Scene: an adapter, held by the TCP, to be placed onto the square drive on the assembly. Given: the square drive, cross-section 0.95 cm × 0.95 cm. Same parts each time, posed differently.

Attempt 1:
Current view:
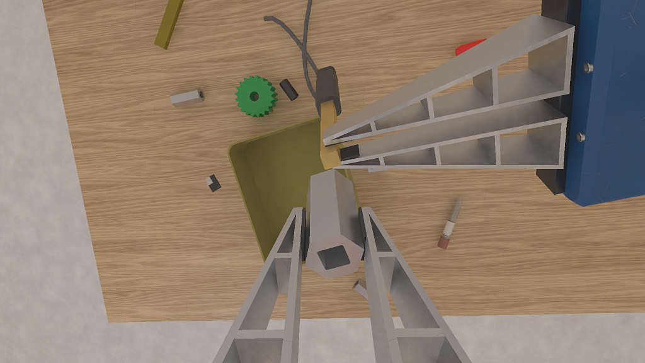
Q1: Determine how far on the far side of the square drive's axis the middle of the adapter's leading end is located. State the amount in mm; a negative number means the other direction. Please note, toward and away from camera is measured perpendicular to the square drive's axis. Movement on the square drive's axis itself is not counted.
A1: 0.0
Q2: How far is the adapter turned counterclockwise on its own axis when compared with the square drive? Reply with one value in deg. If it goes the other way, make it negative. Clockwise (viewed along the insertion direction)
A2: +2
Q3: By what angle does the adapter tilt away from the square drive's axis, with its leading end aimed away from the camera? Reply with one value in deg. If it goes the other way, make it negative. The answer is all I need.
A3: +1

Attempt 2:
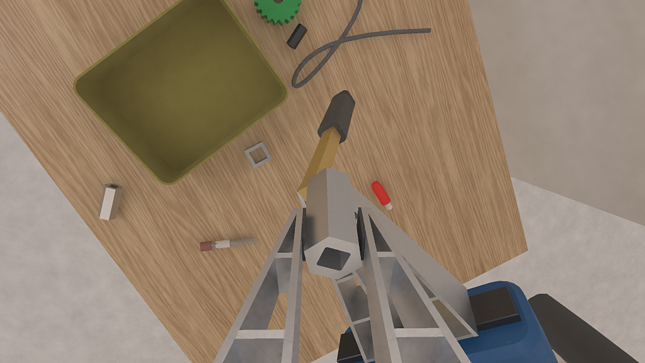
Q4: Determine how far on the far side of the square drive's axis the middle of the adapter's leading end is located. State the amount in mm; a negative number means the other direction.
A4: -9.5
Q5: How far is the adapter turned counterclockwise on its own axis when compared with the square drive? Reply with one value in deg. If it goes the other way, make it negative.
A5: +35
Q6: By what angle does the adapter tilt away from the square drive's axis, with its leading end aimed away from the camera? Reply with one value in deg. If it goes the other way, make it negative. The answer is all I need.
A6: -2

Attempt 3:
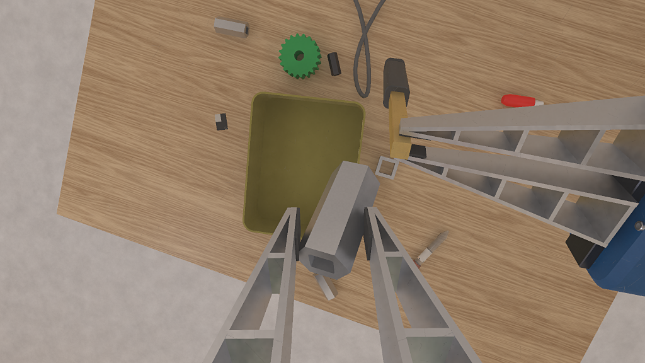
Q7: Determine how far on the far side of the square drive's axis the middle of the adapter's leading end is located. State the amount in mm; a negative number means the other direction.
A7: -1.8
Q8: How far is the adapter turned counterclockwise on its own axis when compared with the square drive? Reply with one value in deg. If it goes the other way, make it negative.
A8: +4
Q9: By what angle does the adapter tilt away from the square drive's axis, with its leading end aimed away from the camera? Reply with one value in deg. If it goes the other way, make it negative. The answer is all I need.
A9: -16

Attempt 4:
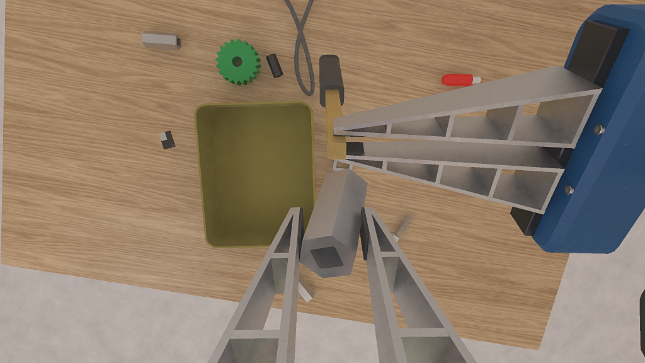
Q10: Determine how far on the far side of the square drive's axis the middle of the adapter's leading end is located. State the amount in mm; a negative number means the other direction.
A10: +7.2
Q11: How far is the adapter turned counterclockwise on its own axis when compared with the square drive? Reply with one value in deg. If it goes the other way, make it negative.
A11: +22
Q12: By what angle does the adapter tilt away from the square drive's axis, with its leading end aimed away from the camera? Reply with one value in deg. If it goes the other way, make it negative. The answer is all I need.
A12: +2
